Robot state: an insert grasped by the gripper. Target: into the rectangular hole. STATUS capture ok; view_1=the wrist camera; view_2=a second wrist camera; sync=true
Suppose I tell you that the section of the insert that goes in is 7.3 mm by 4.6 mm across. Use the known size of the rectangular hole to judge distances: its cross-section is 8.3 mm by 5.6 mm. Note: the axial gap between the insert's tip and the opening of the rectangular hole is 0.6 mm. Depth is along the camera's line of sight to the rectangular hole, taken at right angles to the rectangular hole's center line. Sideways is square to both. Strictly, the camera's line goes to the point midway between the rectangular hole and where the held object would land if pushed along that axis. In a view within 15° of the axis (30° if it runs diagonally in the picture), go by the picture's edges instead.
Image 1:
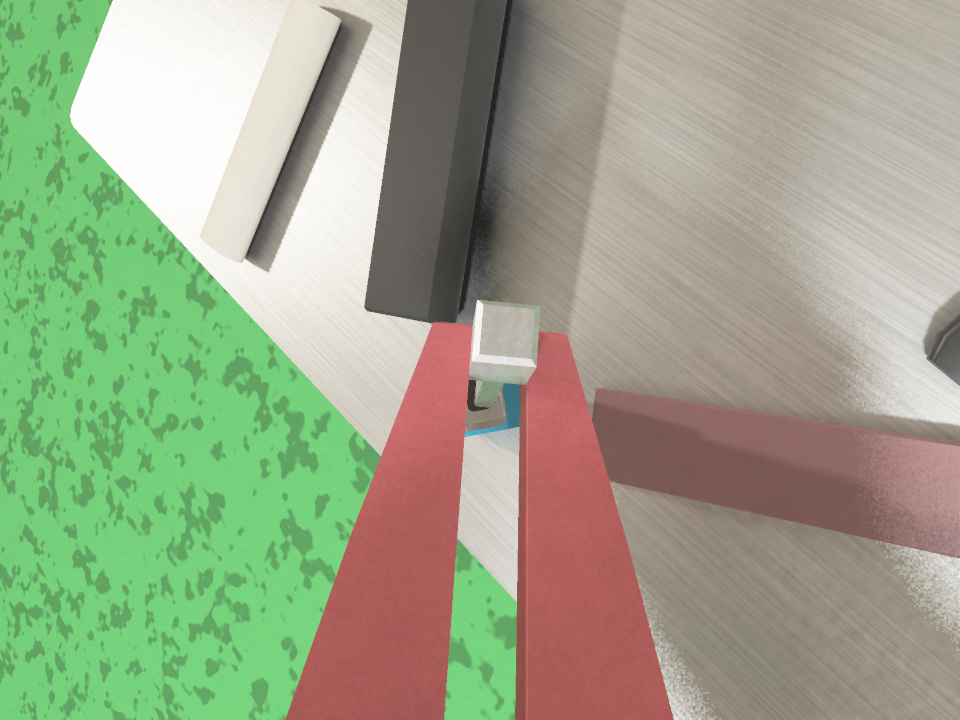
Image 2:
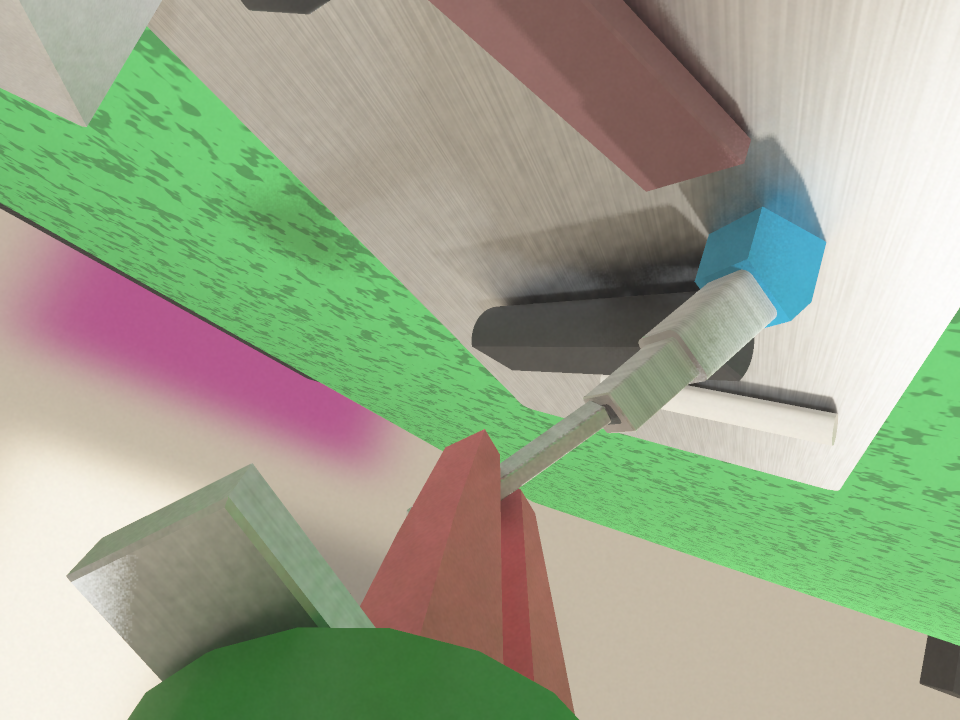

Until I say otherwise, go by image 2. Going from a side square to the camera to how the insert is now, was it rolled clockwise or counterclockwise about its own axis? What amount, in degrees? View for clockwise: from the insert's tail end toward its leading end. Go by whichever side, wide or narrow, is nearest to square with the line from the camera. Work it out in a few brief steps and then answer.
Across its leading end, its midline runs from (598, 403) to (604, 416)
Square to the camera, that would run from (596, 403) to (606, 416)
So it's rolled about 28° clockwise
Answer: clockwise, 28°
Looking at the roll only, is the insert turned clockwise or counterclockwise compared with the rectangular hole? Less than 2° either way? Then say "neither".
clockwise
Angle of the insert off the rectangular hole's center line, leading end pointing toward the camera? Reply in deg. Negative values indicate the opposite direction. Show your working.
If it were straight, the insert would be seen about 66° from end-on
It's seen about 73° from end-on
Its tail end leans 73 - 66 = 7° away from the camera, so its leading end points toward the camera
Answer: 7
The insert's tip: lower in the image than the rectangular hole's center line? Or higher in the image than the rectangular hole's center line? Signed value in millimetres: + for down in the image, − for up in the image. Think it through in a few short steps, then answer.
Leading end at (601, 410), rectangular hole at (607, 414)
Gap along the axis ≈ 0.6 mm
Pushed straight in, it lands at (603, 408)
Its miss has a component of 7.3 px up in the image
Scale that way ≈ 4.36 px/mm
Offset = 7.3 / 4.36 = 1.7 mm
Answer: -1.7
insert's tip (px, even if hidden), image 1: (485, 392)
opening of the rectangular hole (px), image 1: (477, 392)
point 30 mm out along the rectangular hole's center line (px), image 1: (481, 385)
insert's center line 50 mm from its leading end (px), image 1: (506, 332)
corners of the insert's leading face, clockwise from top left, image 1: (478, 377), (494, 379), (492, 406), (475, 404)
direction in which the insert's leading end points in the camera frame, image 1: [-0.06, 0.24, 0.97]
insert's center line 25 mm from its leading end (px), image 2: (514, 471)
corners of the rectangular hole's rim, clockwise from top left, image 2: (592, 406), (608, 403), (623, 423), (605, 425)
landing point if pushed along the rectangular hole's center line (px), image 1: (485, 392)
